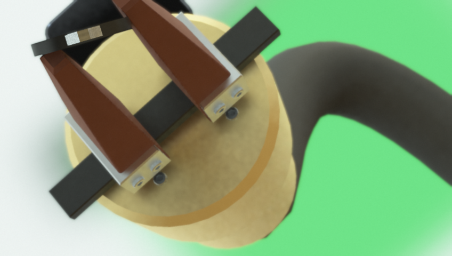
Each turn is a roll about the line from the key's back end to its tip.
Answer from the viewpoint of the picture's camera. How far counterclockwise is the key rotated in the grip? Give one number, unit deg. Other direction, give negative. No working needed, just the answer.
-25

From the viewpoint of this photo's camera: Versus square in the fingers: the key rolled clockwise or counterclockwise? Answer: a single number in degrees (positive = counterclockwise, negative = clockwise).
-25

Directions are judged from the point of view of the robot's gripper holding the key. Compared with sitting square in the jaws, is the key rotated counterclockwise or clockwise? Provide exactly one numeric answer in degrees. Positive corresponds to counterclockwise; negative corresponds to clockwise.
+25

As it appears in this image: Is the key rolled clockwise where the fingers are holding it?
Yes
